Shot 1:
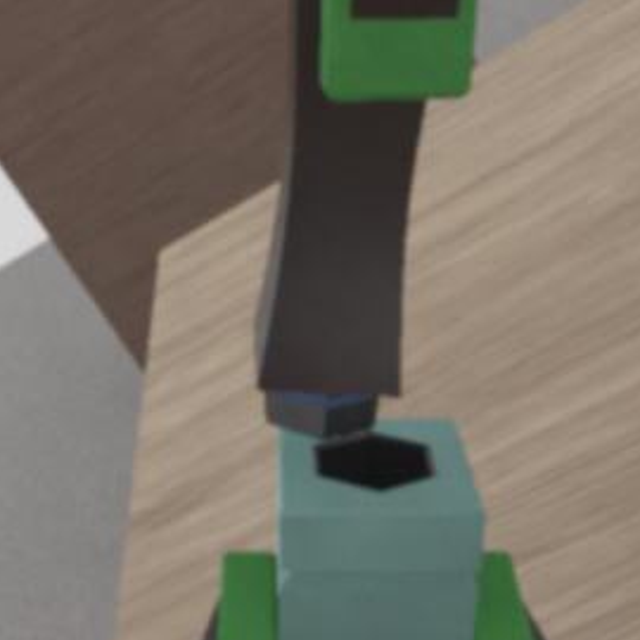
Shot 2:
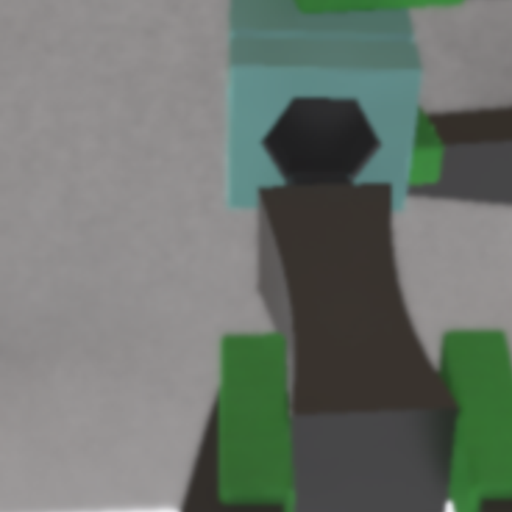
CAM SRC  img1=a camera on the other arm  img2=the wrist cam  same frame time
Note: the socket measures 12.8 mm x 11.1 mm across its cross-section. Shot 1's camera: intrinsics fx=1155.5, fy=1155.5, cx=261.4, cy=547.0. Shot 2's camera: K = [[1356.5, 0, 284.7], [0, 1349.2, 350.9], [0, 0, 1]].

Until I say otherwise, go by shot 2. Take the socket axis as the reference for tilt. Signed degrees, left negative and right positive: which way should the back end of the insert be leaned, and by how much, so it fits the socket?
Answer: -3°

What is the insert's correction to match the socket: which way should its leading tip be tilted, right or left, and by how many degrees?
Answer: Right, 3 degrees

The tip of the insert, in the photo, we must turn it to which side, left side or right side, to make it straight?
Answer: right

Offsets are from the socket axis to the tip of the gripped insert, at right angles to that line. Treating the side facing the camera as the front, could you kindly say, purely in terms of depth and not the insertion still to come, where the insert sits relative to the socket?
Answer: Behind it

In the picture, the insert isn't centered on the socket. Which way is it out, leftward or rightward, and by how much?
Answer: Leftward, 1.2 mm

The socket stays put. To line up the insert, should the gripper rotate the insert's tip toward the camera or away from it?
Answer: Rotate the tip 4° toward the camera.
